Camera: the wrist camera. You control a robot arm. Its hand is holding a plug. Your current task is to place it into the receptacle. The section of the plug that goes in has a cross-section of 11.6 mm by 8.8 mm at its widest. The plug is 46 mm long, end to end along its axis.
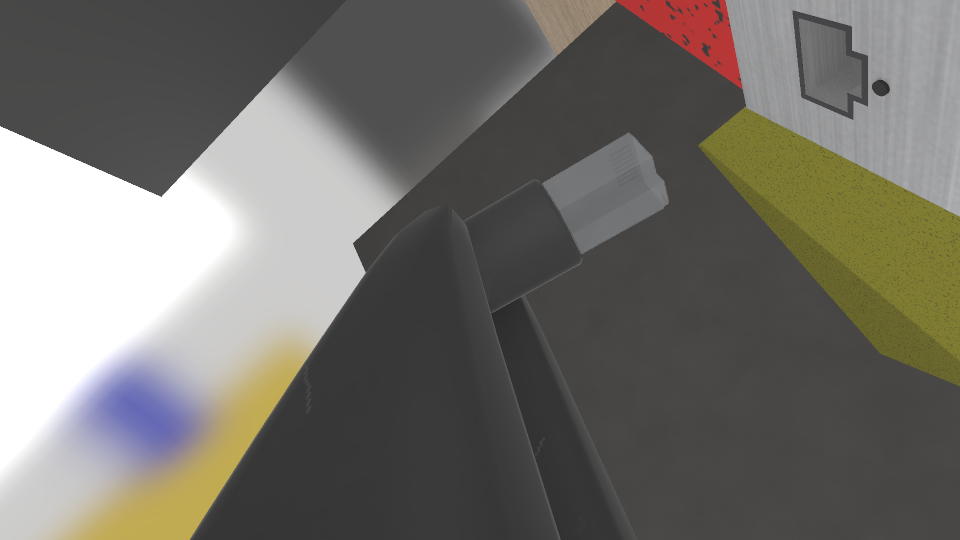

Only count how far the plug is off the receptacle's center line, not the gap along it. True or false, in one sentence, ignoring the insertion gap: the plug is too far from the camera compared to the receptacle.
True, it is too far from the camera.
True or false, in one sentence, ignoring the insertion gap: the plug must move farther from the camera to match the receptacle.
False, it must not move farther from the camera.
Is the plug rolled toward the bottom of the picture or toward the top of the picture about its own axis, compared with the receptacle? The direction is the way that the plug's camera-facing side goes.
down
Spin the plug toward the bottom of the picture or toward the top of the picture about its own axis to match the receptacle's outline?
up
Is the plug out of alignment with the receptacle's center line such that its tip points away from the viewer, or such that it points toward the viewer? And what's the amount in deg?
toward, 0.8°
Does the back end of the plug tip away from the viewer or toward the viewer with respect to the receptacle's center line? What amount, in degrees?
away, 0.8°
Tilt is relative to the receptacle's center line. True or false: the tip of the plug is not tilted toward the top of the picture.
True
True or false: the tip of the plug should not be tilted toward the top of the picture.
False
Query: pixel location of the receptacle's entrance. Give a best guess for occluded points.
(823, 66)
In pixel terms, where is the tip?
(648, 170)
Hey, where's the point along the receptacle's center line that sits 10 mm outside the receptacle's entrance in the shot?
(756, 111)
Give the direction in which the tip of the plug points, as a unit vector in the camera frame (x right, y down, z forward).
[0.86, -0.49, -0.14]
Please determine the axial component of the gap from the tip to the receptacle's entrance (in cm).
2.40 cm
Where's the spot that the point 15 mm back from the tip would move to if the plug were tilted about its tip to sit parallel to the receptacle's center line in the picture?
(565, 227)
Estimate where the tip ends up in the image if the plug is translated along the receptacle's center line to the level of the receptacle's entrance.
(790, 74)
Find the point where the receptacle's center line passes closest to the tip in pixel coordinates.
(665, 172)
